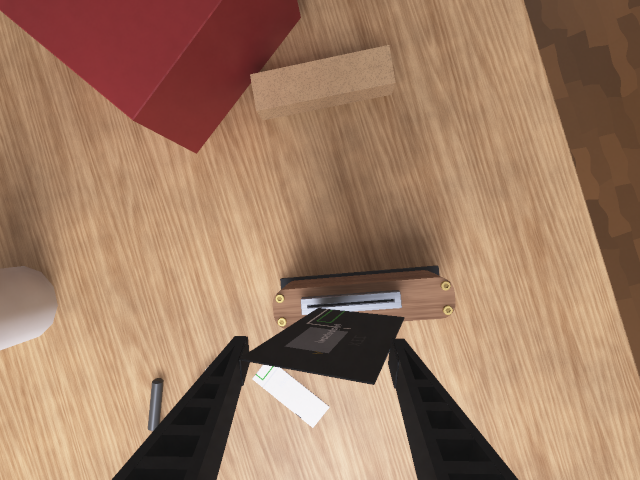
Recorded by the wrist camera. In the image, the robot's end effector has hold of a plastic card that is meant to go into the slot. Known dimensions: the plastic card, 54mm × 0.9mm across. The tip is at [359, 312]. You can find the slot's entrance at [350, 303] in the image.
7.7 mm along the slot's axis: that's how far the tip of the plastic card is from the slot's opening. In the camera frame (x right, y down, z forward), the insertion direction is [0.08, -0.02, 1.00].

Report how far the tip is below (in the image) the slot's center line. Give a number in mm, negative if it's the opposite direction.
4.0
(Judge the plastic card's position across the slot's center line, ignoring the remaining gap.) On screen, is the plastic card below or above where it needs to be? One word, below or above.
below
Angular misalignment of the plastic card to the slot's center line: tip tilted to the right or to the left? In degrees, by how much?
right, 16°
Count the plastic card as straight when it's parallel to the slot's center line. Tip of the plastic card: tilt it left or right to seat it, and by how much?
Left by 16°
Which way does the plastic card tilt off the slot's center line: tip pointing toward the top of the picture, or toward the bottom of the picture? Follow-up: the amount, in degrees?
up, 1°
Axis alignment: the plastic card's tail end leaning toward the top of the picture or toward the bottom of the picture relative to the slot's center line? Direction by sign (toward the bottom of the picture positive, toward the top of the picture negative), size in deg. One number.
1
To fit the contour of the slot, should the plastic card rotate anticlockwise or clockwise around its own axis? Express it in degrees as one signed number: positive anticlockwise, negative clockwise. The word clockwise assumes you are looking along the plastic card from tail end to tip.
6
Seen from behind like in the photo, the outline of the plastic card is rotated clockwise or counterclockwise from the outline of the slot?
clockwise
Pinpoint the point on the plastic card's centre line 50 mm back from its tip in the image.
[332, 339]
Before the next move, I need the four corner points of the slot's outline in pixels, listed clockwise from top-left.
[309, 305], [392, 299], [392, 301], [309, 307]
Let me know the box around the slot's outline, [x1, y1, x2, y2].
[309, 299, 392, 307]
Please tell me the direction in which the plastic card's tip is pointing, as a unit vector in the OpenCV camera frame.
[0.36, -0.04, 0.93]
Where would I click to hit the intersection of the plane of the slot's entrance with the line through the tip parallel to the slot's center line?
[358, 309]
